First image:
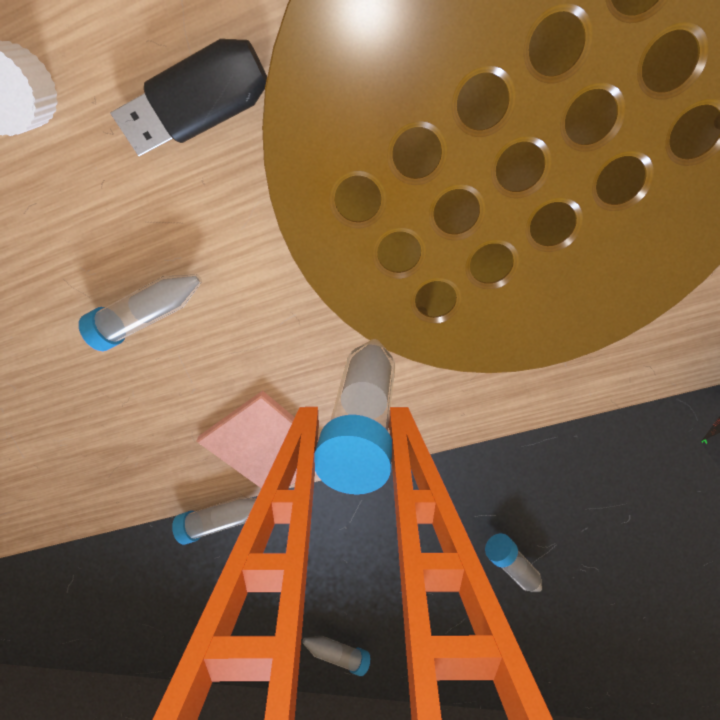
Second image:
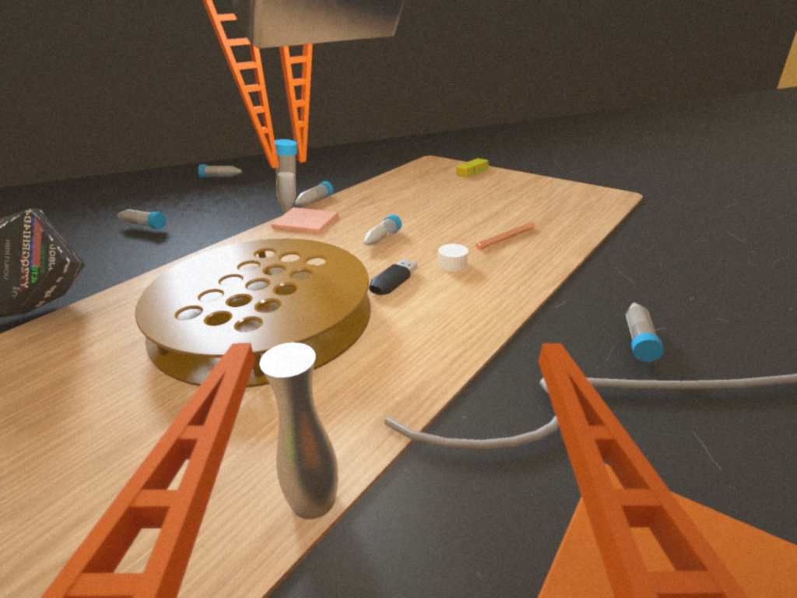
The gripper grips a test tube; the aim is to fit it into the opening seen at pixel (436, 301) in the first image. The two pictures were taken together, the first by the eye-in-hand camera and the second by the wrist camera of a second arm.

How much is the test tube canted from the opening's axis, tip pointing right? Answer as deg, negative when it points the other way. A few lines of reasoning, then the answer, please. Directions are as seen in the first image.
Tip at (374, 344)
30 mm back along its center line: (360, 417)
If it were straight, that would be at (376, 425)
The difference has a component of 14.1 px left
At about 4.93 px/mm, that's 14.1 / 4.93 = 2.9 mm
Its rear end leans asin(2.9 / 30) = 6° that way, so its tip points right
=> 6
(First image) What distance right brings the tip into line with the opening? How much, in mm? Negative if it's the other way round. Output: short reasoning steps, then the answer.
Tip at (374, 344), opening at (436, 301)
Gap along the axis ≈ 24.7 mm
Pushed straight in, it lands at (373, 297)
Its miss has a component of 61.5 px left
Scale that way ≈ 3.44 px/mm
Offset = 61.5 / 3.44 = 17.9 mm
=> 17.9
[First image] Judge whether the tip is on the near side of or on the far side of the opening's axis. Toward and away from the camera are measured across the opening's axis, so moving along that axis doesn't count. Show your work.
The first image: tip at (374, 344), opening at (436, 301)
The second image: tip at (286, 211), opening at (265, 252)
Let g be the gap along the axis, d the offset away from the first image's camera, and s the offset to the right in the first image
s ≈ -17.9 mm
In the first image it looks 6.7 mm out along the axis: 0.49 g + 0.86 d + 0.11 s = 6.7
In the second image it looks 24.0 mm out along the axis: 0.91 g + 0.38 d - 0.18 s = 24.0
Solving: g = 24.4 mm, d = -3.8 mm
=> near side
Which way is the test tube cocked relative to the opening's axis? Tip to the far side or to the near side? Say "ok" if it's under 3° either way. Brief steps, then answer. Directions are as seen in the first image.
Tip at (374, 344)
30 mm back along its center line: (360, 417)
If it were straight, that would be at (376, 425)
The difference has a component of 8.8 px to the near side
At about 3.74 px/mm, that's 8.8 / 3.74 = 2.4 mm
Its rear end leans asin(2.4 / 30) = 5° that way, so its tip points to the far side
=> far side
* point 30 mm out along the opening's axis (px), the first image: (450, 360)
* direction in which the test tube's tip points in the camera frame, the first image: [0.12, -0.52, 0.85]
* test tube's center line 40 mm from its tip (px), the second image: (285, 149)
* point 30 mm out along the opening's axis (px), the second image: (256, 209)
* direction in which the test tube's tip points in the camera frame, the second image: [-0.10, 0.85, 0.51]
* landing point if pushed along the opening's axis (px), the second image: (291, 246)
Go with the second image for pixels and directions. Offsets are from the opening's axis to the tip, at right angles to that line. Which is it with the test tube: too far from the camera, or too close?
Too far from the camera, 4.3 mm.
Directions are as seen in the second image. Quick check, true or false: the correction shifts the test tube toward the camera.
True
